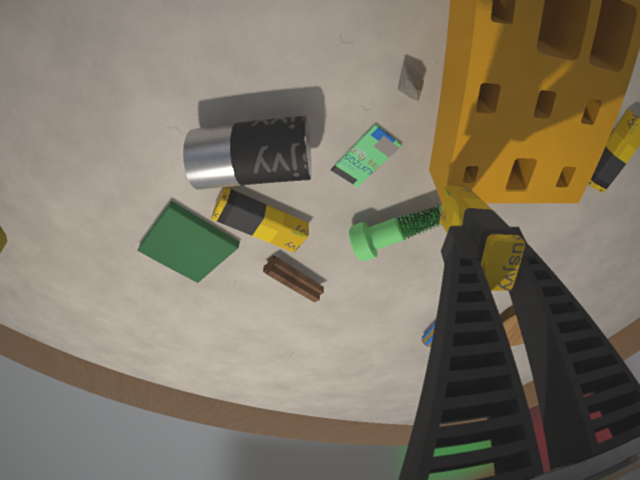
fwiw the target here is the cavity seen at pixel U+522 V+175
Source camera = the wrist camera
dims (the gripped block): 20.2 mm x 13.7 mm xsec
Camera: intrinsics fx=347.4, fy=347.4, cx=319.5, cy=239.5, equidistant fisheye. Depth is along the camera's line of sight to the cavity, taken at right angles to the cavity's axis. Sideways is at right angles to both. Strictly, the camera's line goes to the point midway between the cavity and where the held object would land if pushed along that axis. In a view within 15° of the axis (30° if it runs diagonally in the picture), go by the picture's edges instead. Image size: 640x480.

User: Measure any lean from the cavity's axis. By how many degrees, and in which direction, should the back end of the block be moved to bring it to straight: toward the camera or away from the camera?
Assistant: 19°, away from the camera
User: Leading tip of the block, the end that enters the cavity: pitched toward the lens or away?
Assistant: Away
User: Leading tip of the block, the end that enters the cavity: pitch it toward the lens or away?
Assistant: Toward the lens
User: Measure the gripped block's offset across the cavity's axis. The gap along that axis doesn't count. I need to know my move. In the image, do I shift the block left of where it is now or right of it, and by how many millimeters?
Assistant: Right of it, 39 mm
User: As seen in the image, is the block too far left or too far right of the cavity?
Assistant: Too far left
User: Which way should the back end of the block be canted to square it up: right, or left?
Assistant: It should be canted left.
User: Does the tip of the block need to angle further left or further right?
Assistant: Further right
